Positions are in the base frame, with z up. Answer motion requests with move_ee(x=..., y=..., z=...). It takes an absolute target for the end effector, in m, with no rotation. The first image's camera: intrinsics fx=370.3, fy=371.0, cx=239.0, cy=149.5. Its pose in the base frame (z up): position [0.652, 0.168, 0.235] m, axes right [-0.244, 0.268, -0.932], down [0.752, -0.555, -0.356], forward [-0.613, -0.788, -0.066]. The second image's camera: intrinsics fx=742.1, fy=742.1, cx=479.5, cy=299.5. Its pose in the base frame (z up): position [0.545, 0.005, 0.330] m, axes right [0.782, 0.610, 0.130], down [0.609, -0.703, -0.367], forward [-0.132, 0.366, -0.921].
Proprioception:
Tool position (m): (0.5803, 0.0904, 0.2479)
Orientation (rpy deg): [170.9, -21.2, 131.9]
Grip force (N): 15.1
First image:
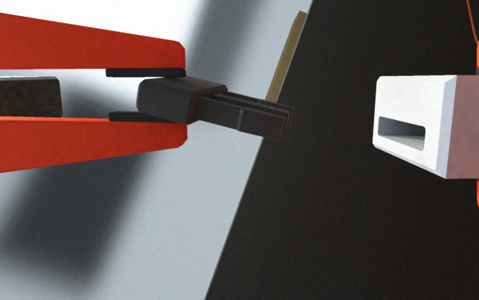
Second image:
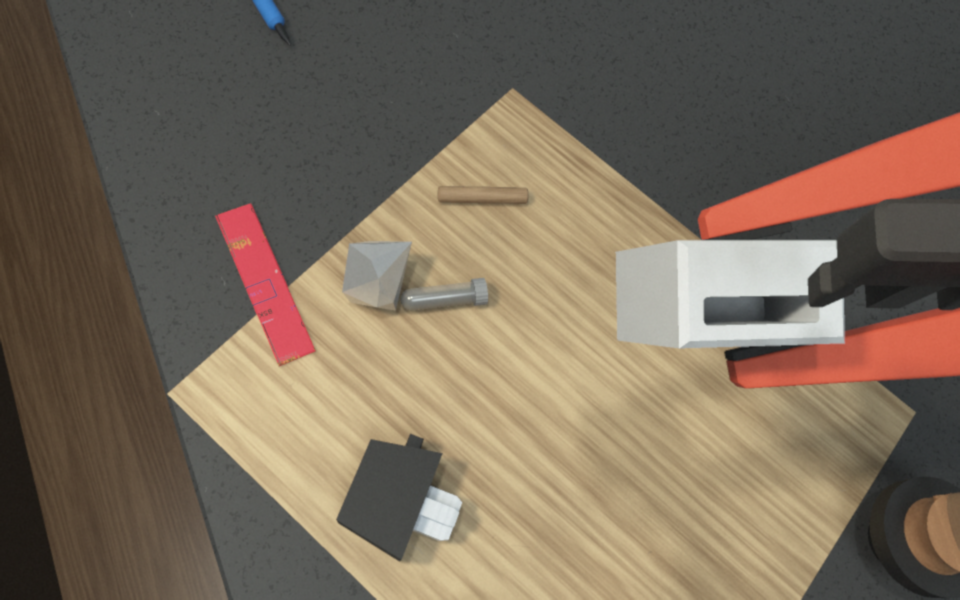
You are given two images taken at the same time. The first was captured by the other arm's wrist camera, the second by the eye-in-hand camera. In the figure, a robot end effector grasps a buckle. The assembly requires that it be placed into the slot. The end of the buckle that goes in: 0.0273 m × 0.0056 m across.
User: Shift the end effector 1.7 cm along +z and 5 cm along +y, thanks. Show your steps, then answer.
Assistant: Now at (0.5803, 0.0904, 0.2479)
Move by (0.0000, 0.0500, 0.0170)
x: 0.5803 + 0.0000 = 0.5803
y: 0.0904 + 0.0500 = 0.1404
z: 0.2479 + 0.0170 = 0.2649
Answer: move_ee(x=0.5803, y=0.1404, z=0.2649)
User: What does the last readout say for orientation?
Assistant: [170.9, -21.2, 131.9]
